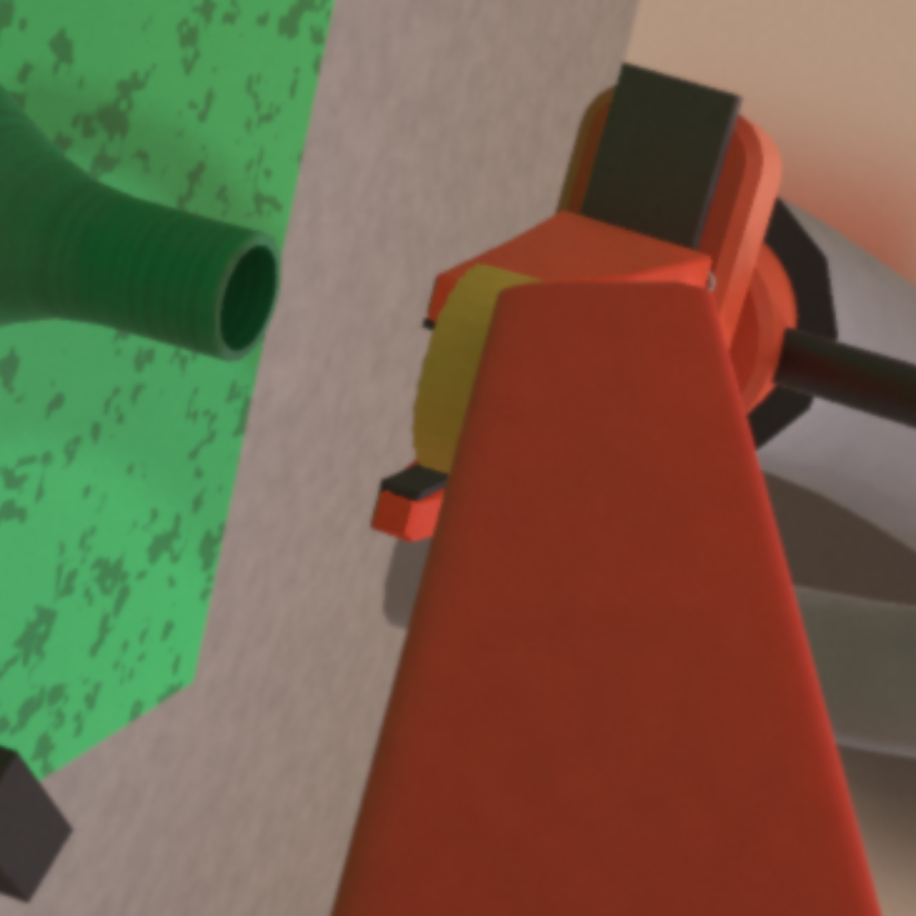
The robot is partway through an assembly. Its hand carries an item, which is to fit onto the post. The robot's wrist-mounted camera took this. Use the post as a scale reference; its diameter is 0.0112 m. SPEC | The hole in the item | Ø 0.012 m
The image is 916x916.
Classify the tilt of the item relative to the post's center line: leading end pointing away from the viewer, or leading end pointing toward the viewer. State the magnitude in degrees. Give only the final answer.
Toward, 0.1 deg
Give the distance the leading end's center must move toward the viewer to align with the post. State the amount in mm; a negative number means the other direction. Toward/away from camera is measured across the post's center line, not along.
+5
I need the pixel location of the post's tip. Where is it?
(249, 298)
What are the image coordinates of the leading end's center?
(455, 365)
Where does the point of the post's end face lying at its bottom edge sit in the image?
(230, 362)
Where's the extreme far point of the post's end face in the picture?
(277, 306)
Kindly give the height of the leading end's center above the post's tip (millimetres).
17 mm
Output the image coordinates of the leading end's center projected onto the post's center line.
(442, 352)
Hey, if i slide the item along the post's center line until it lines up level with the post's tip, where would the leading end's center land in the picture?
(270, 313)
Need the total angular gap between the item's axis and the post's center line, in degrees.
0.1 deg
